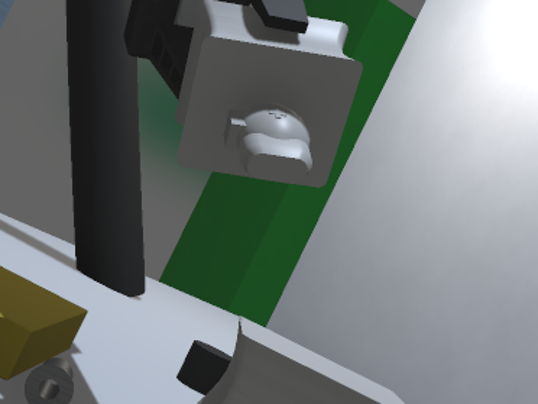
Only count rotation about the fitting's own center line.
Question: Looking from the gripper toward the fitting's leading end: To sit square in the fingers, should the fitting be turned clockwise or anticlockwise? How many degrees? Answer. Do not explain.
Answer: anticlockwise, 3.9 deg

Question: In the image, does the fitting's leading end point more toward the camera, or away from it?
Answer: toward
